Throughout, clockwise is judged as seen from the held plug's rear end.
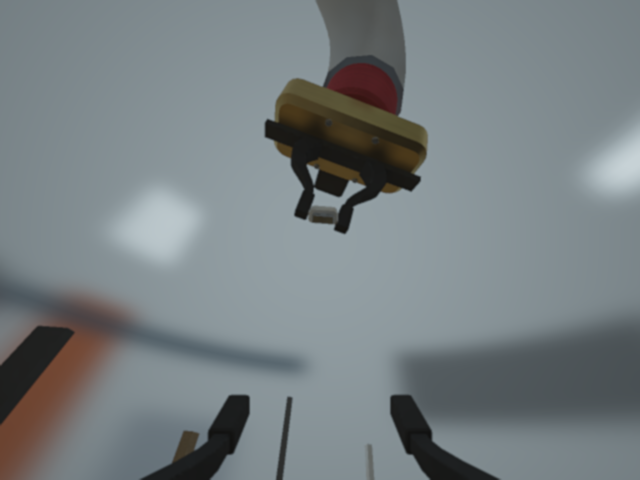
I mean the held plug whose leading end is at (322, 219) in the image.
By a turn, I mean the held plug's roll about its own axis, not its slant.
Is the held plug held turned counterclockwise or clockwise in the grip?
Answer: Clockwise
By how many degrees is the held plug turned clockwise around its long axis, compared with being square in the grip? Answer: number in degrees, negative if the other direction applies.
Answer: +16
